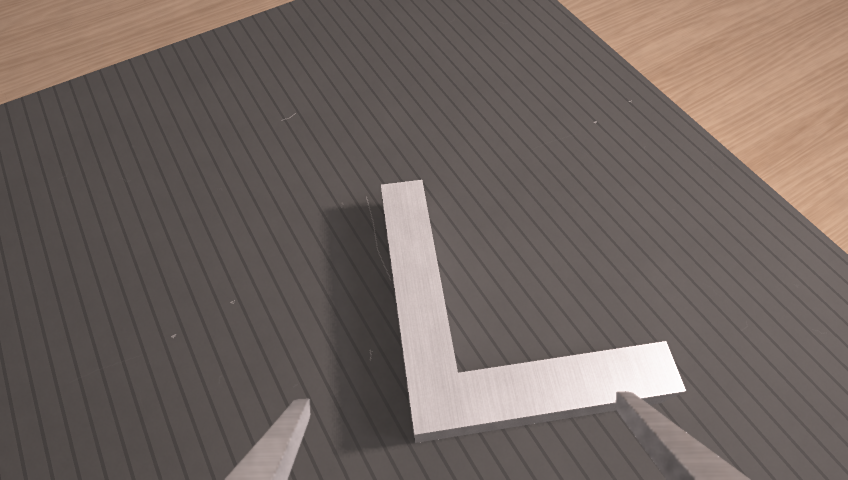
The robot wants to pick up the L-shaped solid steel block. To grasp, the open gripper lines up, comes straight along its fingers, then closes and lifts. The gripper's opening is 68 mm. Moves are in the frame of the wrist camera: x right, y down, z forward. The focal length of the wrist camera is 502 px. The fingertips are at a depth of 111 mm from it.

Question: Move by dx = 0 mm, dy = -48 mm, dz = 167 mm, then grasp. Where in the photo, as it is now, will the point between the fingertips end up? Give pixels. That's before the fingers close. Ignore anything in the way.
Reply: [440, 217]

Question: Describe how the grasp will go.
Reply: It swings in the fingers, since they grip too far from its center of mass.
